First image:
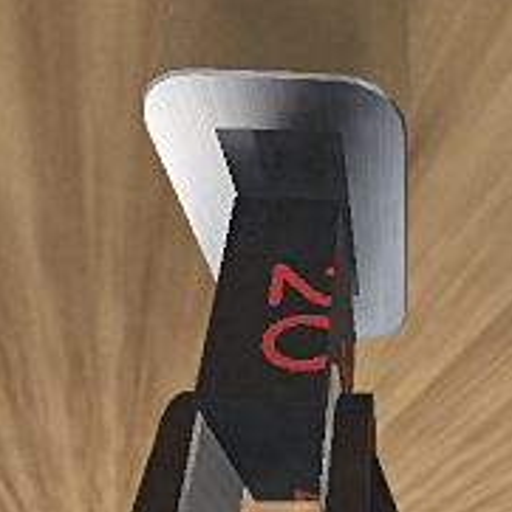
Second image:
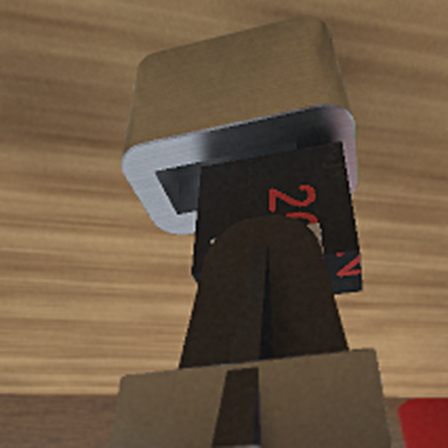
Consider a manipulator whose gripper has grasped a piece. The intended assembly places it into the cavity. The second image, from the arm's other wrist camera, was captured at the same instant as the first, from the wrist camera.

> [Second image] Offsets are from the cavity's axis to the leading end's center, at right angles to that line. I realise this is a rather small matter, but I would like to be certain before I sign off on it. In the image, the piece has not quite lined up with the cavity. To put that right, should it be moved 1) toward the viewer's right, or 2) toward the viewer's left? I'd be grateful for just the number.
2

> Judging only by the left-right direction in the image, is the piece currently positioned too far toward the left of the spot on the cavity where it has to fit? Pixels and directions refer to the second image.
No

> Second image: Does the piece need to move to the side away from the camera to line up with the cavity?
Yes

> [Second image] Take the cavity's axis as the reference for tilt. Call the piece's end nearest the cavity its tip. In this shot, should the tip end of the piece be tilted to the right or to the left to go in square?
It should be tilted to the left.

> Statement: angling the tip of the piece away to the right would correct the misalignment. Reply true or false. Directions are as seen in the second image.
false
